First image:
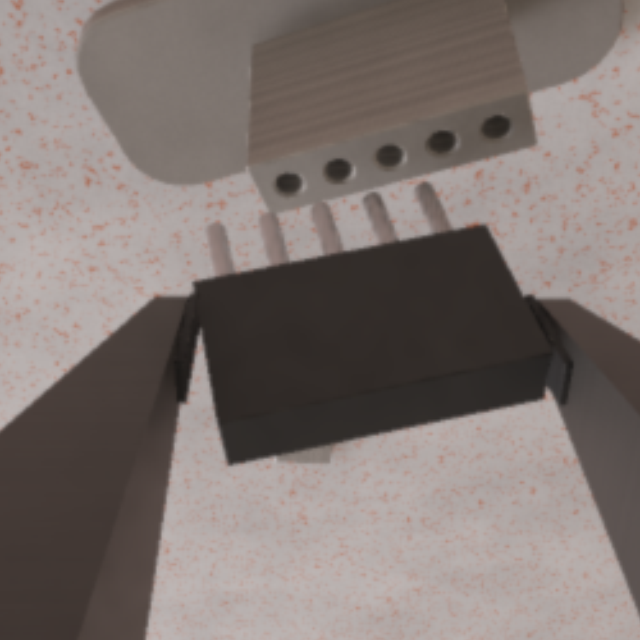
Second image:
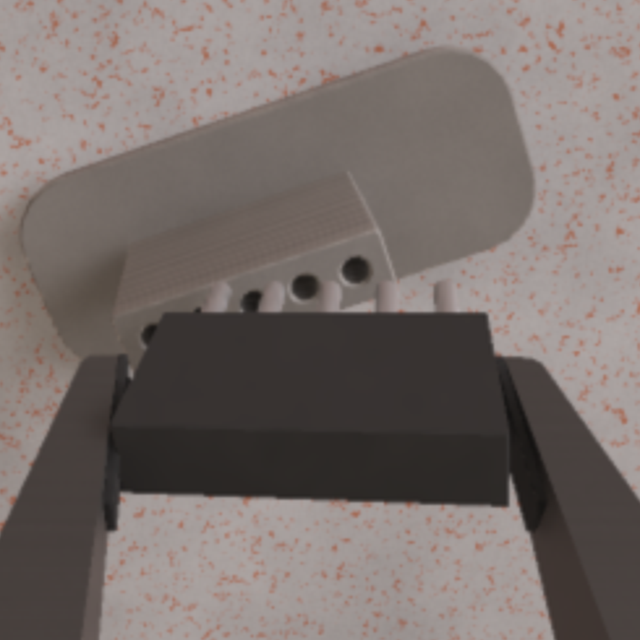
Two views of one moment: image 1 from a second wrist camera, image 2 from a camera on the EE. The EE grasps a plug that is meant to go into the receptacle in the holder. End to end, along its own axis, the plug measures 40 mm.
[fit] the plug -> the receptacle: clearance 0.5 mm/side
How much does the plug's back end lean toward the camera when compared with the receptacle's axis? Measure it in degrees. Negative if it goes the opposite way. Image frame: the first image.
+3
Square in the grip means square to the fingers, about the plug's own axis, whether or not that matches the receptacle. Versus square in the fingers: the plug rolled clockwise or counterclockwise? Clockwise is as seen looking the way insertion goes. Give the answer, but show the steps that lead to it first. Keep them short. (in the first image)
Across its leading end, its midline runs from [205, 232] to [432, 188]
Square in the fingers, that would run from [204, 223] to [431, 198]
So it's rolled about 6° counterclockwise
So: counterclockwise
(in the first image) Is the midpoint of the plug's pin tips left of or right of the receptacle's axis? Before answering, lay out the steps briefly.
Leading end at [320, 210], receptacle at [390, 158]
Gap along the axis ≈ 6.2 mm
Pushed straight in, it lands at [319, 183]
Its miss has a component of 72.6 px left
Scale that way ≈ 6.59 px/mm
Offset = 72.6 / 6.59 = 11.0 mm
So: left
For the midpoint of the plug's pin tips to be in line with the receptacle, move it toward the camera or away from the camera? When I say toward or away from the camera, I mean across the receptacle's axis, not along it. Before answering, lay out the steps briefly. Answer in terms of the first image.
The first image: leading end at [320, 210], receptacle at [390, 158]
The second image: leading end at [330, 290], receptacle at [254, 304]
Let g be the gap along the axis, d the offset away from the first image's camera, and s the offset to the right in the first image
s ≈ -11.0 mm
In the first image it looks 6.3 mm out along the axis: 0.64 g + 0.77 d + 0.05 s = 6.3
In the second image it looks -1.0 mm out along the axis: 0.41 g - 0.91 d + 0.01 s = -1.0
Solving: g = 6.2 mm, d = 3.8 mm
So: toward
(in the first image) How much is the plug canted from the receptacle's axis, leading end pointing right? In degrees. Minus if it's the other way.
-11
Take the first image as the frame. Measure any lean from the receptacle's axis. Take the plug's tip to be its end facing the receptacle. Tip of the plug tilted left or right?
Left
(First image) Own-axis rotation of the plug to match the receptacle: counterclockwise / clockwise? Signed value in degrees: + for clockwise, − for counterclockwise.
-14
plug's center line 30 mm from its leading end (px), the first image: [368, 353]
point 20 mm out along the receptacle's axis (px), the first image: [400, 252]
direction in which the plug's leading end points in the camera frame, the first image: [-0.19, -0.73, 0.66]
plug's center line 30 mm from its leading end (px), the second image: [312, 411]
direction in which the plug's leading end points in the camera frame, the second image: [0.17, -0.31, 0.93]
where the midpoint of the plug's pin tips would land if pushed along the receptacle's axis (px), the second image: [325, 274]
